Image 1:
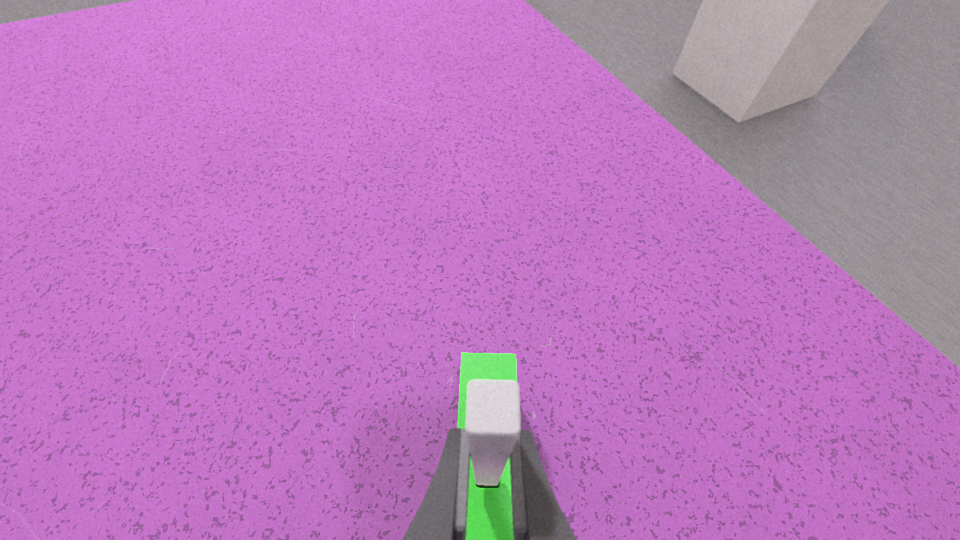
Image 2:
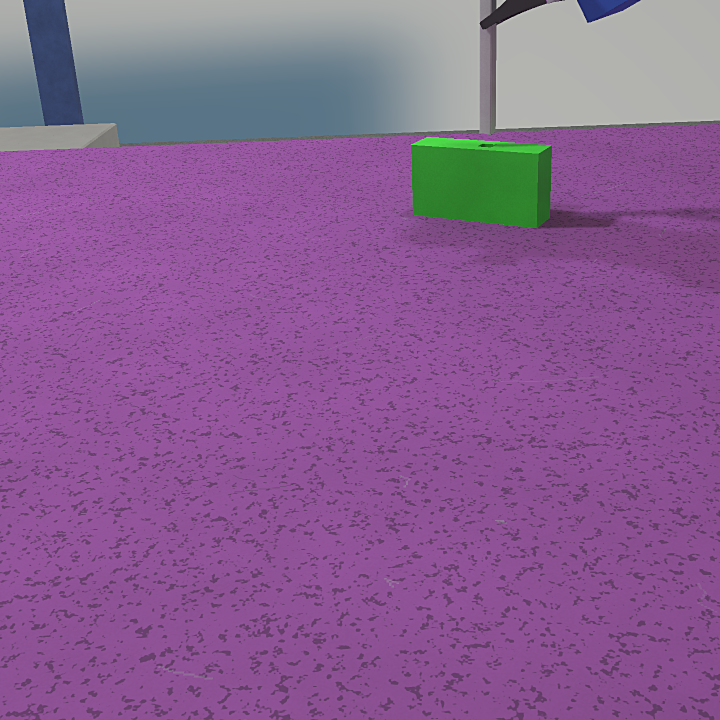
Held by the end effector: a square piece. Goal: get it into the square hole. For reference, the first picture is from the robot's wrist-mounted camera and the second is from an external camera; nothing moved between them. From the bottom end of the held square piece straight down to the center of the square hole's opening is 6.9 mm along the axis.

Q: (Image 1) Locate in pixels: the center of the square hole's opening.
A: (488, 473)
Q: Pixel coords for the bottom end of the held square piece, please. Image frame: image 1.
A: (487, 472)
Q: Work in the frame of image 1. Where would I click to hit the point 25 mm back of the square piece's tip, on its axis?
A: (488, 461)
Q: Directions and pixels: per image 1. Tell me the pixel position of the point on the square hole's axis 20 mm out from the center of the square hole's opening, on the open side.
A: (488, 466)
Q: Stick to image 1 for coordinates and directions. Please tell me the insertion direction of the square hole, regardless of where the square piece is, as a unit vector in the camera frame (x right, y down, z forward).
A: [0.01, 0.55, 0.84]
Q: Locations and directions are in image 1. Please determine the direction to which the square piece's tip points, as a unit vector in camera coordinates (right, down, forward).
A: [0.01, 0.55, 0.84]
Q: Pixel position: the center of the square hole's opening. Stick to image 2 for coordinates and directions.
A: (487, 145)
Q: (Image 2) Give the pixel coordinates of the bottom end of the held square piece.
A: (487, 132)
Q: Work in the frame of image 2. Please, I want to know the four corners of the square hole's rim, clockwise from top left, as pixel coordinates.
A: (477, 146), (483, 143), (497, 144), (491, 147)
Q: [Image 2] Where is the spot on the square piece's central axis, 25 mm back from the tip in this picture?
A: (487, 85)
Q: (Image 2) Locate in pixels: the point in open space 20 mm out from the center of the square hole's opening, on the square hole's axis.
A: (487, 108)
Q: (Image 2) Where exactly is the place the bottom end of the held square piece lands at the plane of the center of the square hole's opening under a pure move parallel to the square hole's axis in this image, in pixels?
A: (487, 145)
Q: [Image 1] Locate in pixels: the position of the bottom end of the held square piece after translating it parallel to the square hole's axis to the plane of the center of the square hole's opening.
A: (486, 474)
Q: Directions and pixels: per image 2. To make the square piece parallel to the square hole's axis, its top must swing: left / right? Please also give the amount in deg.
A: 0 deg
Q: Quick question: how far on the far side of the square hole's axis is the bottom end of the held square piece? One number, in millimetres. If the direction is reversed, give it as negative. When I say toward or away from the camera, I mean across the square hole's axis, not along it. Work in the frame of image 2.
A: -0.5
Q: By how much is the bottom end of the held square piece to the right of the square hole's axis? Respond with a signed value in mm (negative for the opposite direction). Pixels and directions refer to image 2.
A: 0.1
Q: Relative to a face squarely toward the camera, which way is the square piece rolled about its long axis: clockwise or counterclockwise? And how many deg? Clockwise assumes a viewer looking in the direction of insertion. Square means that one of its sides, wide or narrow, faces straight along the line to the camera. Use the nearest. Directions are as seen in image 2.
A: Can't tell exactly from this view: somewhere between 50 deg clockwise and 14 deg clockwise. A closer look or another angle would help.
